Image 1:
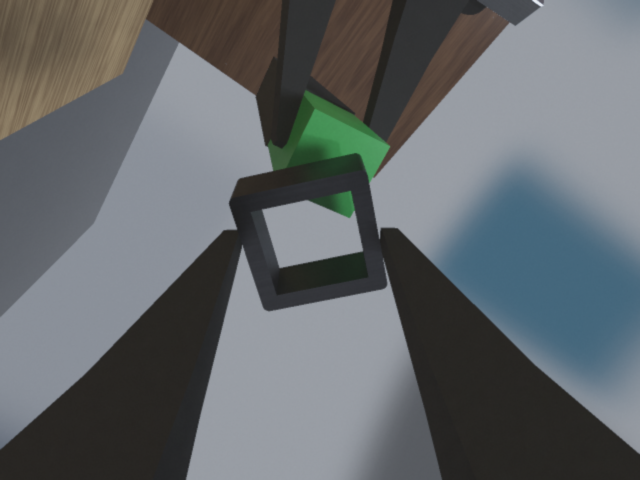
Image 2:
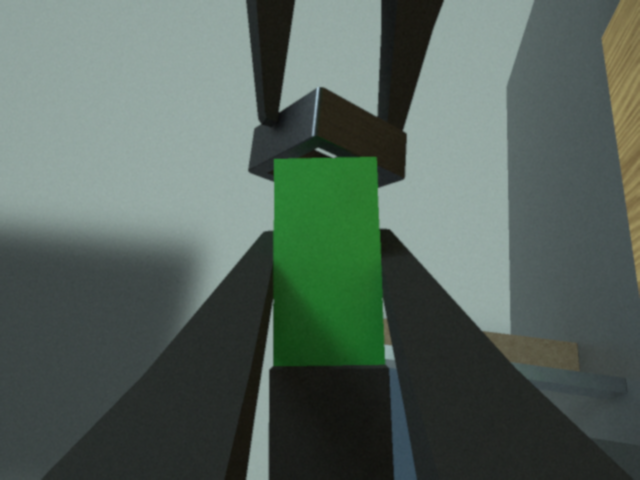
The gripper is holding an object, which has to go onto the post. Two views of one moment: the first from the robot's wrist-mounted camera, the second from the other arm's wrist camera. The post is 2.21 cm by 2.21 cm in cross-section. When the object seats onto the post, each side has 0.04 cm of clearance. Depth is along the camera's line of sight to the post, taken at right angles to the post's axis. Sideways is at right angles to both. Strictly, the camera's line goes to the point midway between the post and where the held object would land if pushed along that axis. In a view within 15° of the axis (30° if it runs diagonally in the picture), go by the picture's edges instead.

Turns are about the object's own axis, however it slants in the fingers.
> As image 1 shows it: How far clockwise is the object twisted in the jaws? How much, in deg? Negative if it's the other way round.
-12
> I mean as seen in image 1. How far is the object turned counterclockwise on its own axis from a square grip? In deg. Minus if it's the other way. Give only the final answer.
12
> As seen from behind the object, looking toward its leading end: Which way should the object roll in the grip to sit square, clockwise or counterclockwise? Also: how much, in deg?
clockwise, 12 degrees
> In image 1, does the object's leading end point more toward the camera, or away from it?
away
